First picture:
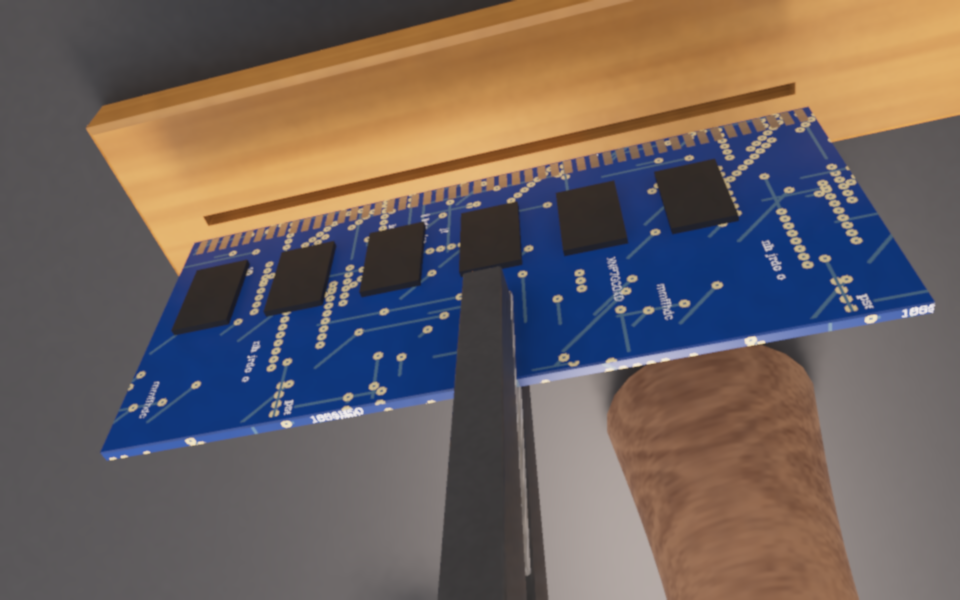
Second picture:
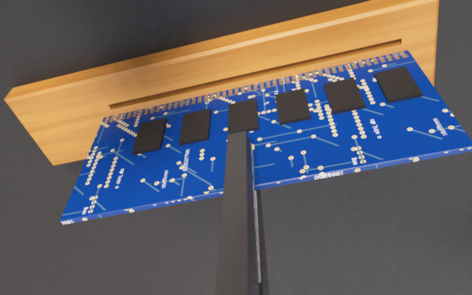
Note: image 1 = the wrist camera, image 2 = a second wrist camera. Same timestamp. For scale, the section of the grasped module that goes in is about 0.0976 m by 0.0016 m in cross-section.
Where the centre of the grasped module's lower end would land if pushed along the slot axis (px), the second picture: (246, 76)
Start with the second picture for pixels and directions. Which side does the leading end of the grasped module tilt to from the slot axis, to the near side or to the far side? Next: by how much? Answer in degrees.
0°
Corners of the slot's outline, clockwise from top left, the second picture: (113, 103), (394, 40), (394, 46), (116, 108)
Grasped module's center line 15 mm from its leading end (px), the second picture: (248, 115)
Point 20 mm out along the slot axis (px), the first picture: (483, 230)
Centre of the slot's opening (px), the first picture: (483, 158)
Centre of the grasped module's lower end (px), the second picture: (247, 87)
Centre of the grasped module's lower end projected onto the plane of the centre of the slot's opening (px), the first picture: (483, 159)
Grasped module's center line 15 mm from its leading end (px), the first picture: (484, 238)
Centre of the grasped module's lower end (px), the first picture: (483, 182)
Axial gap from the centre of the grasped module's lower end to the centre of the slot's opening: 7.0 mm
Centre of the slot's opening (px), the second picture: (247, 76)
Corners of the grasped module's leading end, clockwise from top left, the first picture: (208, 238), (790, 109), (790, 119), (213, 246)
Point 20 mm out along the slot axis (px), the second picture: (248, 111)
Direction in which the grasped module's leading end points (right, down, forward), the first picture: [0.00, -0.64, 0.77]
